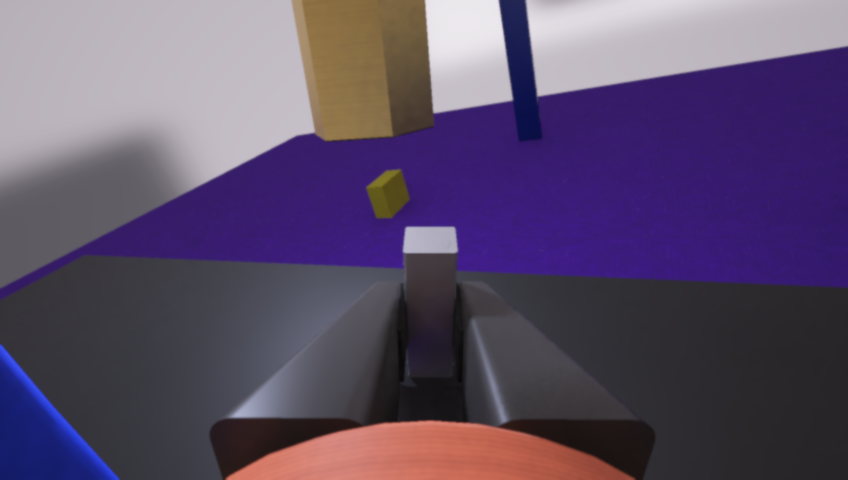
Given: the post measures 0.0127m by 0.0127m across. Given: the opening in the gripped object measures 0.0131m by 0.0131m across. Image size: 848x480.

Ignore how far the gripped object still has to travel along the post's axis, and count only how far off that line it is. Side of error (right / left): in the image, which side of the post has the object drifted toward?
Left
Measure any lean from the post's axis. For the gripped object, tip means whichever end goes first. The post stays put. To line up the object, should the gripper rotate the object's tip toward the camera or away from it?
Rotate the tip 8° away from the camera.
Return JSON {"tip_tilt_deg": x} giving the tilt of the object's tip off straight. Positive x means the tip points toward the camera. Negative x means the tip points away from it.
{"tip_tilt_deg": 8}
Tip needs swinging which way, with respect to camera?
Away from the camera.
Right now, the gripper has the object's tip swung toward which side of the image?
Right
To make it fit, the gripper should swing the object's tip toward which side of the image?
Left
